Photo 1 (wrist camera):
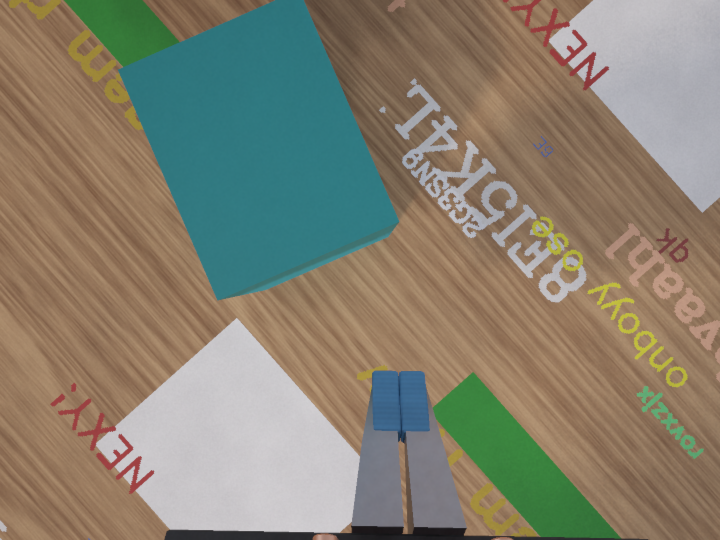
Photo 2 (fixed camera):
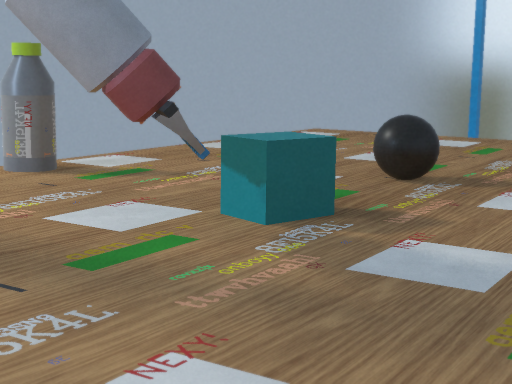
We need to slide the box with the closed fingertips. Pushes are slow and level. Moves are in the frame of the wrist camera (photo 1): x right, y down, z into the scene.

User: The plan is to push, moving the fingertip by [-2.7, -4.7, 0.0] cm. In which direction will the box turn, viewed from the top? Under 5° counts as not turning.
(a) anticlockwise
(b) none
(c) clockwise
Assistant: b
